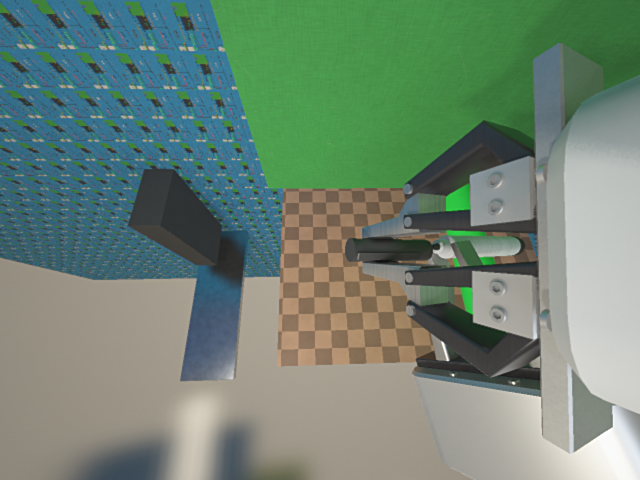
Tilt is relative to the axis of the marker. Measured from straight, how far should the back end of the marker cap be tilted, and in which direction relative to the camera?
7°, toward the camera
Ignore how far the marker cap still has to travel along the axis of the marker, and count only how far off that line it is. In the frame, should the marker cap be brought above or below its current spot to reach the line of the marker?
Above
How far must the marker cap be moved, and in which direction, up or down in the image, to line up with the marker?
2.2 mm up
